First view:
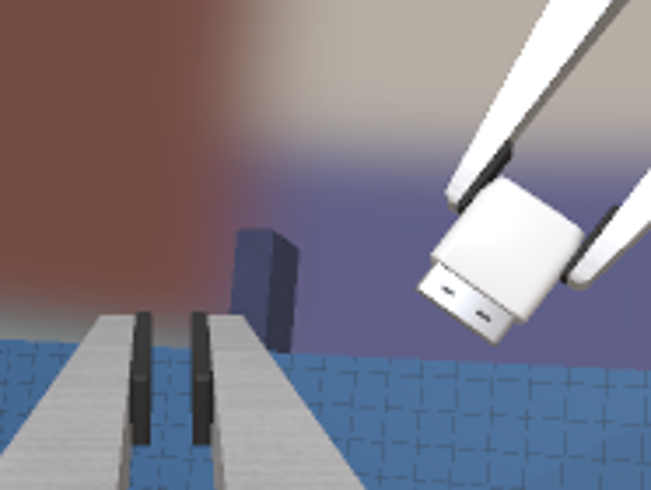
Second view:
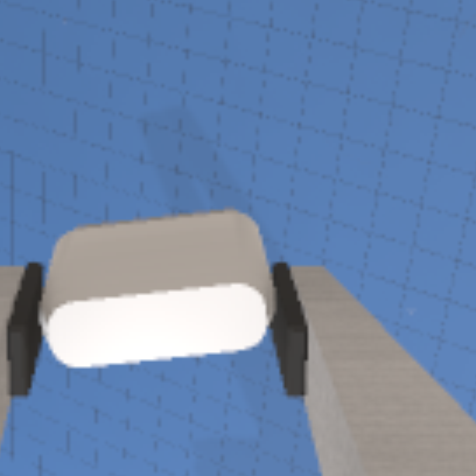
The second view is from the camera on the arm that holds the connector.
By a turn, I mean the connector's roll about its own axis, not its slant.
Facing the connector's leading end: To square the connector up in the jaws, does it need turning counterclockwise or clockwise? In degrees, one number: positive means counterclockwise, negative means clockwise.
7
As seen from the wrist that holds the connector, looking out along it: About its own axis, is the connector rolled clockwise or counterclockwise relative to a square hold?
Counterclockwise
